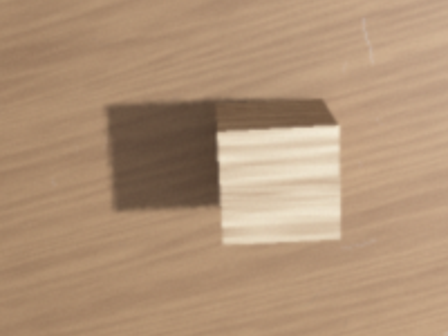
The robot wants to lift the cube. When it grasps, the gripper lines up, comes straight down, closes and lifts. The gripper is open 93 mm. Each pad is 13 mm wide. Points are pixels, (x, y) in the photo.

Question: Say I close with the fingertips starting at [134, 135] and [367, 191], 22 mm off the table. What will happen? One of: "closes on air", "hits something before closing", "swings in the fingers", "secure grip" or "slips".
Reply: secure grip
